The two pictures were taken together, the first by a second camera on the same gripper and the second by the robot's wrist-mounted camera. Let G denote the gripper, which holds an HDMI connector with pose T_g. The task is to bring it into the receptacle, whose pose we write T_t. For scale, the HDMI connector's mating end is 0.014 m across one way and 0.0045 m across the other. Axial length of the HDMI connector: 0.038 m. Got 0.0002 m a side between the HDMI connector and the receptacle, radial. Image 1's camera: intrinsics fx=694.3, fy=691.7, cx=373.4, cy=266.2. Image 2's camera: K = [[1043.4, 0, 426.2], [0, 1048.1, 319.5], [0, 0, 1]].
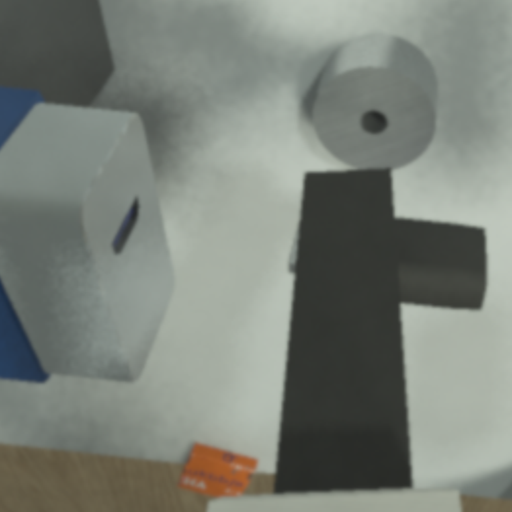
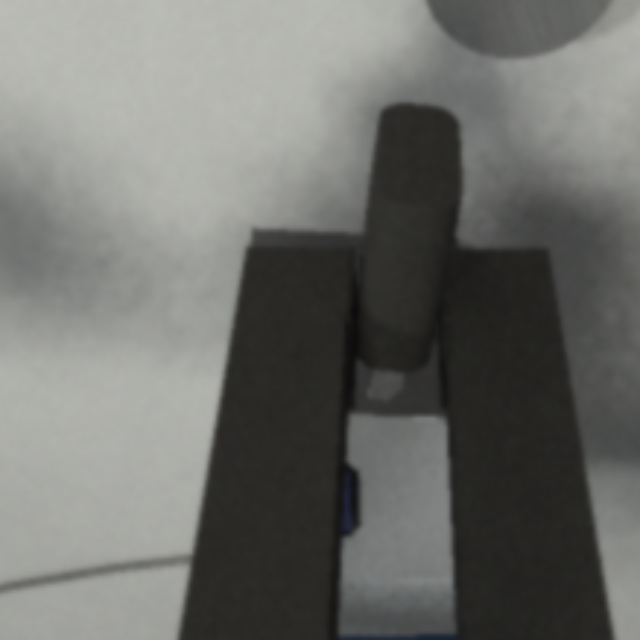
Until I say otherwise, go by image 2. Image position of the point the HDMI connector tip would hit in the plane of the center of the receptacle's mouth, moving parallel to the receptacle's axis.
(364, 486)
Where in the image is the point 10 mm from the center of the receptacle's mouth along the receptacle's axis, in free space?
(350, 464)
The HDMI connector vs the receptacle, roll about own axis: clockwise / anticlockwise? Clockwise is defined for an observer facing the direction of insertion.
clockwise
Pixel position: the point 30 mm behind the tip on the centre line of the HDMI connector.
(411, 204)
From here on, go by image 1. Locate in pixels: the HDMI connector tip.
(293, 248)
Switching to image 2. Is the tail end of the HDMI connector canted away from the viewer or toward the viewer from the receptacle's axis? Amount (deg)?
0.0°
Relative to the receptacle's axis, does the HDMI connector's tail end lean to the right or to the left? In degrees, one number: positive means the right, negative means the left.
0.0
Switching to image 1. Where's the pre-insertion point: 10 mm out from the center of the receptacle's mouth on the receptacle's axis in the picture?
(177, 232)
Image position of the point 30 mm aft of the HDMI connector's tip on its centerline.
(442, 264)
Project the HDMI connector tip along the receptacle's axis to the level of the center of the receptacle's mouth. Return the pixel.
(134, 231)
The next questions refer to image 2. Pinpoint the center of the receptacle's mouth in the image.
(345, 498)
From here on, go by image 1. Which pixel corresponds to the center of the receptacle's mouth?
(127, 227)
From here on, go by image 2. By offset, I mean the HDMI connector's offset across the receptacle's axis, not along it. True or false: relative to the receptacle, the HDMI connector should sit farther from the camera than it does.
False
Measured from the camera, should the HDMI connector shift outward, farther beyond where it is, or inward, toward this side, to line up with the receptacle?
Inward
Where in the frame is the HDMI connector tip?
(385, 361)
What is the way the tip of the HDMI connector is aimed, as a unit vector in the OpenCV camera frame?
[-0.13, 0.66, 0.74]
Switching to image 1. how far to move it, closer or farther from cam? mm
closer, 4 mm
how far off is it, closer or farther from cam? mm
farther, 4 mm
